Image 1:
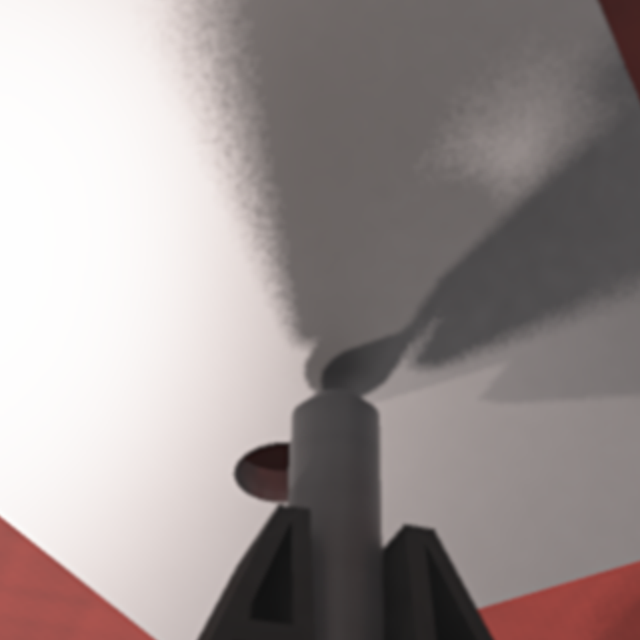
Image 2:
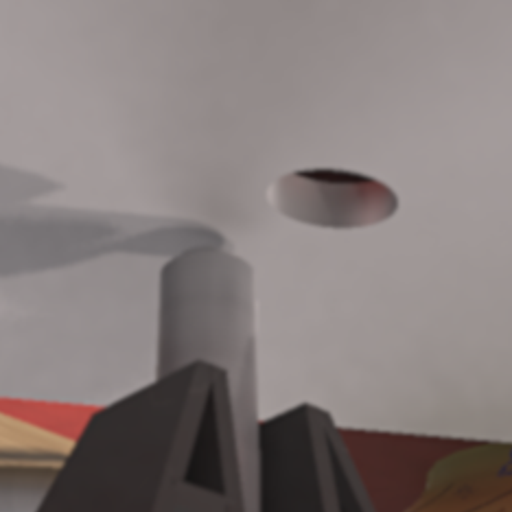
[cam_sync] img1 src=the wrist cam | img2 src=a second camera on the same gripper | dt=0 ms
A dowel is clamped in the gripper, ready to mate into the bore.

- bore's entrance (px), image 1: x=284, y=473
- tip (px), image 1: x=336, y=403
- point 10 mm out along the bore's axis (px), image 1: x=285, y=543
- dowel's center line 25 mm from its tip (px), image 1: x=334, y=622
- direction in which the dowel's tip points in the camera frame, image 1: [0.01, -0.77, 0.63]
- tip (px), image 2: x=207, y=261
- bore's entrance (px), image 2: x=332, y=199
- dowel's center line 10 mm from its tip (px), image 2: x=206, y=349
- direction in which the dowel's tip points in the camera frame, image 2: [0.01, -0.77, 0.63]
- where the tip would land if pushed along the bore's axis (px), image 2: x=210, y=240
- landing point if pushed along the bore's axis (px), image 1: x=335, y=387
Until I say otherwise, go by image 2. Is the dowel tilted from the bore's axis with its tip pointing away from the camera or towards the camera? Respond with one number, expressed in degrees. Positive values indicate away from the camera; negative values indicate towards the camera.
7
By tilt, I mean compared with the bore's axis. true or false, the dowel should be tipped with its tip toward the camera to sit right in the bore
true
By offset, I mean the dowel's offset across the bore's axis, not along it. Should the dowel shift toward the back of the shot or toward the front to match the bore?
Toward the front
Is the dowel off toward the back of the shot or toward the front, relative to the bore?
Toward the back
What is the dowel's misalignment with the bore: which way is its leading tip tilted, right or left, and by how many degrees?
Left, 6 degrees
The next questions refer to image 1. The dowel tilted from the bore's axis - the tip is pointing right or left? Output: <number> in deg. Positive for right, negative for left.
3
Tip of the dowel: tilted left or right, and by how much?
Right by 3°
